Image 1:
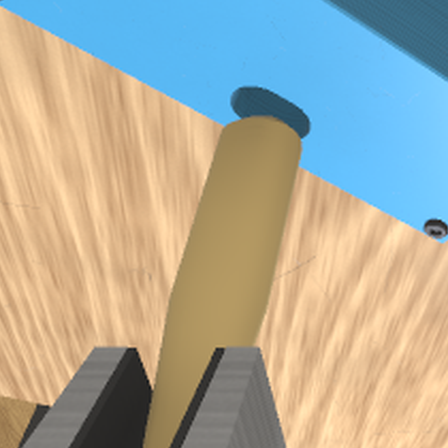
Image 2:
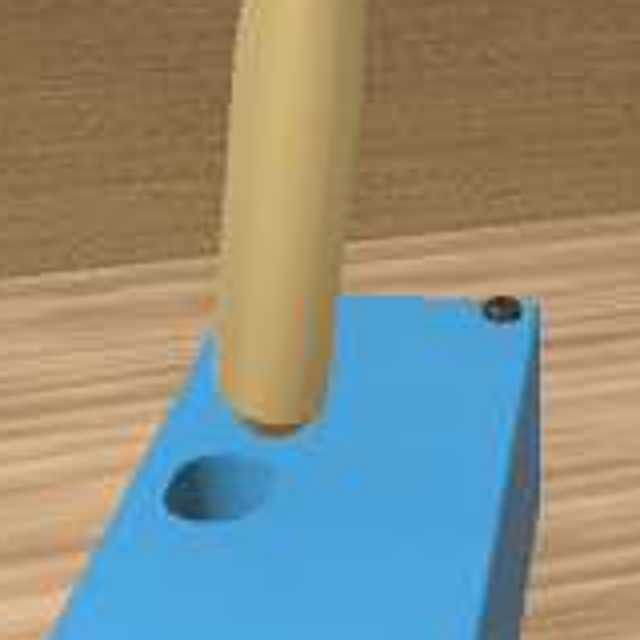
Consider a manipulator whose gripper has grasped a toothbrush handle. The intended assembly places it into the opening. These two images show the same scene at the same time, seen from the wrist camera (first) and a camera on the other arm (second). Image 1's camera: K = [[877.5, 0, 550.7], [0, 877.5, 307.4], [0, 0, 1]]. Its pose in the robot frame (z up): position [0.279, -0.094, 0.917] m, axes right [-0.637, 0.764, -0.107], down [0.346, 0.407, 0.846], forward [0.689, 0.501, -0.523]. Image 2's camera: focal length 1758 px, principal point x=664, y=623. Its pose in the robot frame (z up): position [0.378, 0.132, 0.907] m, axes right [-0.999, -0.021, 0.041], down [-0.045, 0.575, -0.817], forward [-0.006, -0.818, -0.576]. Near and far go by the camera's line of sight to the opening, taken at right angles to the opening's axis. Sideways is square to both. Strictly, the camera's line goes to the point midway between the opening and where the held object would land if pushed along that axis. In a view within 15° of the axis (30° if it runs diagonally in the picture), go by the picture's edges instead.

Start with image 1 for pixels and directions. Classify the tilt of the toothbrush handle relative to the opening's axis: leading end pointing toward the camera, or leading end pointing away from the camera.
away

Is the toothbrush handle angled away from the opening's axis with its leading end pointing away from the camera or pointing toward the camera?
away

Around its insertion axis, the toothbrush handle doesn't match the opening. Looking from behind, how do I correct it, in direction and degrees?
Clockwise by 40°

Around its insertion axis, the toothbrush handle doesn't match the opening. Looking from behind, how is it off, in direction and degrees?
Counter-clockwise by 40°

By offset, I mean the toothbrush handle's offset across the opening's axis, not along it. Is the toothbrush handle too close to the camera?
Yes.

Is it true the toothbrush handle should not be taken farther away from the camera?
No

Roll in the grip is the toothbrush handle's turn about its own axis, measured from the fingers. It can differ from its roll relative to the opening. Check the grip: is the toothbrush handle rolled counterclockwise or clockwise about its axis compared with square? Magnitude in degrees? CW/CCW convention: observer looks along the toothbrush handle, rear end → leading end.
0 deg

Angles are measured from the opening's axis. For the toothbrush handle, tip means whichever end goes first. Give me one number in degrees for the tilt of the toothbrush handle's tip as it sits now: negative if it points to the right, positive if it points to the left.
+4°

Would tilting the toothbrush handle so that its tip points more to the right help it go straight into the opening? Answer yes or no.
yes
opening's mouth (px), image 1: x=270, y=114
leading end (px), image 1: x=265, y=130
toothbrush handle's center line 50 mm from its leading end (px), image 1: x=213, y=324
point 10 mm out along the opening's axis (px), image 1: x=257, y=149
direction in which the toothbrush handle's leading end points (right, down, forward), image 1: [-0.03, -0.78, 0.62]
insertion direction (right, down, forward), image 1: [0.11, -0.85, 0.52]
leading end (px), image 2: x=266, y=416
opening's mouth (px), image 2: x=220, y=486
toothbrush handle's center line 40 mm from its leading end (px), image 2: x=294, y=116
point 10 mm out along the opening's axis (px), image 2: x=212, y=418
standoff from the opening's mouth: 10 mm
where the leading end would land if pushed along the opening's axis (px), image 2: x=273, y=483
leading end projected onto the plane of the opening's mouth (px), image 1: x=277, y=95
